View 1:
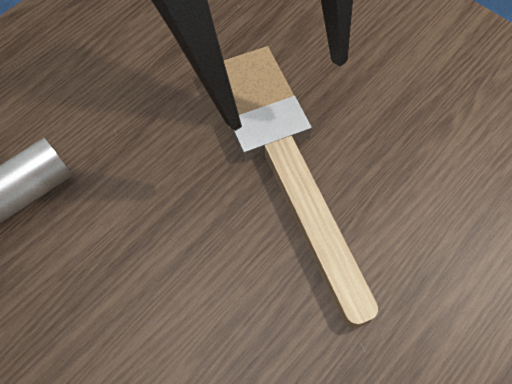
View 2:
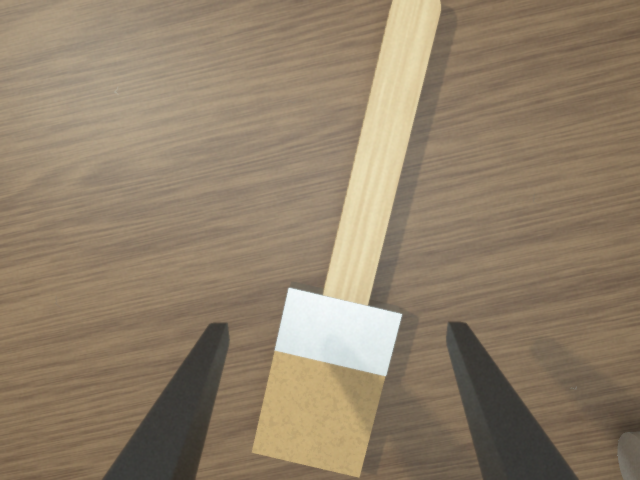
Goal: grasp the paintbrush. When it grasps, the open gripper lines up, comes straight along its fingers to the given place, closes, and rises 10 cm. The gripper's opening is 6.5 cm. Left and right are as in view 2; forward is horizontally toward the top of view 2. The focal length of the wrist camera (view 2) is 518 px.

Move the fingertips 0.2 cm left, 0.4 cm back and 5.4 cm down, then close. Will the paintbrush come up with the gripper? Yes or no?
Yes
